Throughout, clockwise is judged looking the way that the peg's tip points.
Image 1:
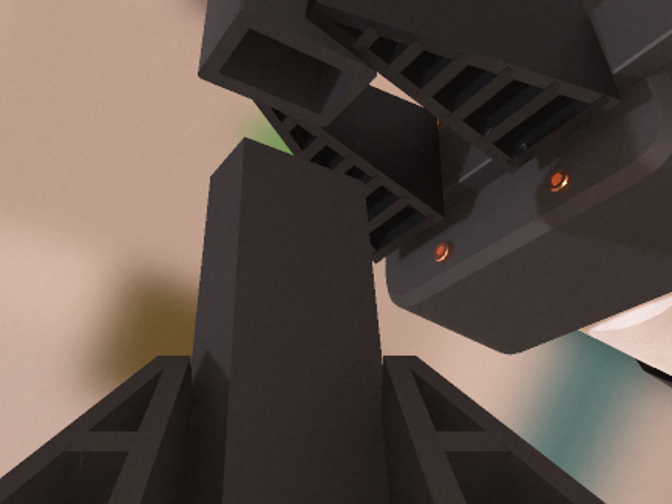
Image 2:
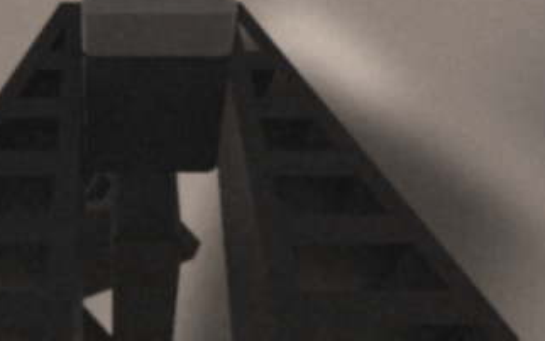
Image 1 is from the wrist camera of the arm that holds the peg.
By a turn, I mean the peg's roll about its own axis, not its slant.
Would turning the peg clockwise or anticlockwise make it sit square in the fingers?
Anticlockwise
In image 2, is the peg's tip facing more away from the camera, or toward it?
Toward
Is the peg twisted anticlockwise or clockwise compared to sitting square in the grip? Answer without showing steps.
Clockwise
